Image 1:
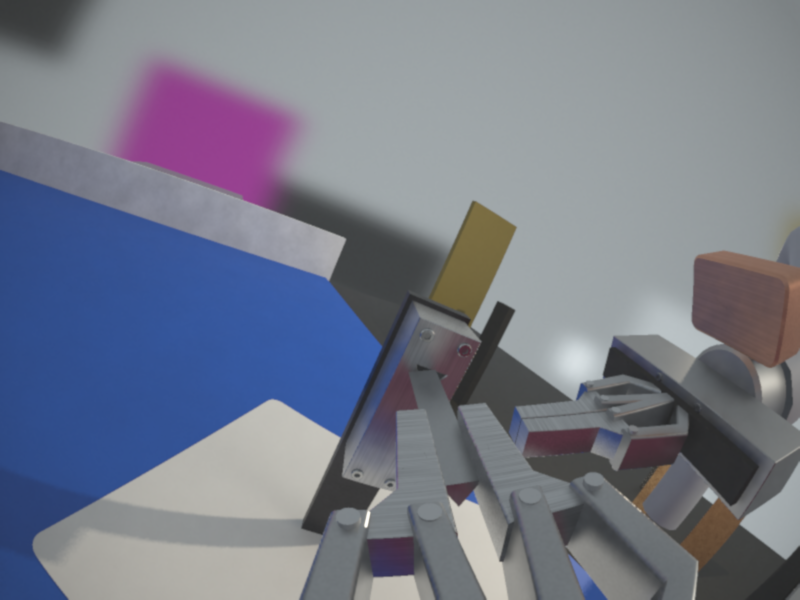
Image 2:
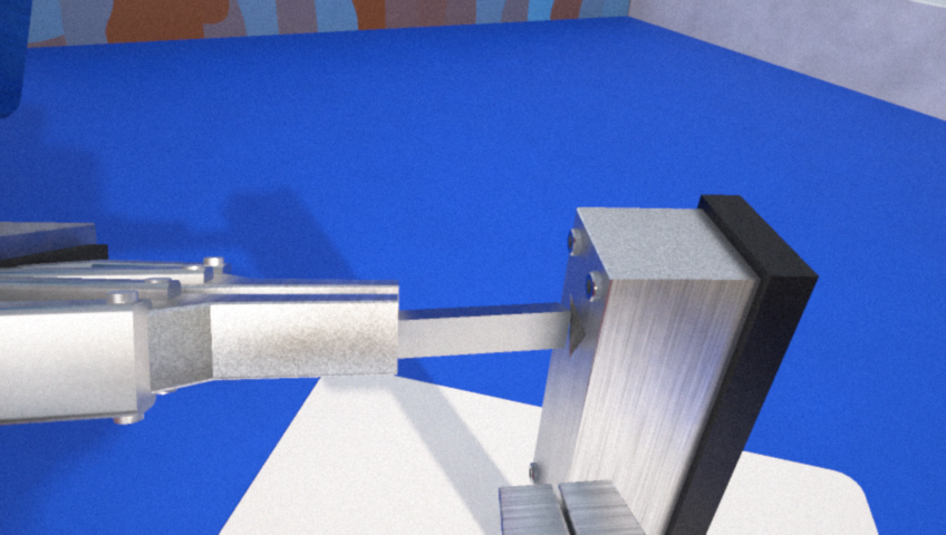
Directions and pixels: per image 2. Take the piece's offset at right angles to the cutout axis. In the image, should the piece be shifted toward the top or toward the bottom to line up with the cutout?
Toward the bottom

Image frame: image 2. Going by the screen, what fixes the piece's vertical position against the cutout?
Bring it lower

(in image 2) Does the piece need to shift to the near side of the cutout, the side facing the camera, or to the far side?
near

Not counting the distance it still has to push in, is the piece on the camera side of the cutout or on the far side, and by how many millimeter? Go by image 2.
On the far side, 2.2 mm.

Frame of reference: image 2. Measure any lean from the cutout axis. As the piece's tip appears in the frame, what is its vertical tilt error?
Tip tilted up

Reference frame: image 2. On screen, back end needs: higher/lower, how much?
Higher, 3°
